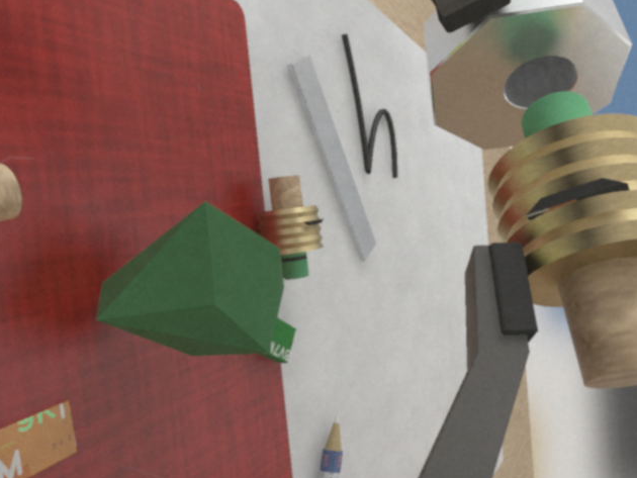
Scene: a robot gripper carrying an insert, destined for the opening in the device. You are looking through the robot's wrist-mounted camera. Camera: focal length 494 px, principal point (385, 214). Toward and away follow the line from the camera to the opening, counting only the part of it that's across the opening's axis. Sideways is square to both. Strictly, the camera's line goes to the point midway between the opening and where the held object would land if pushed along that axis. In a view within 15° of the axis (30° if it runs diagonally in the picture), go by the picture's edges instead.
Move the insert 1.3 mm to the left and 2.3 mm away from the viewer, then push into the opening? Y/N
Yes. It's already straight, so go ahead.

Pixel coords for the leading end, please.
(553, 113)

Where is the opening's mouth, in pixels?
(540, 84)

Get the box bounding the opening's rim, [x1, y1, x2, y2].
[504, 56, 576, 108]

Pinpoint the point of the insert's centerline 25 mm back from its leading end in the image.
(577, 188)

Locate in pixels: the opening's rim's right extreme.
(576, 71)

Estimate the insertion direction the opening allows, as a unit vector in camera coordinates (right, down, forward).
[-0.05, -0.86, 0.51]

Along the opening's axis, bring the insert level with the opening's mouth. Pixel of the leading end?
(543, 77)

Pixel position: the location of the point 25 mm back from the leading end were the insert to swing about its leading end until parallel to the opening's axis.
(575, 187)
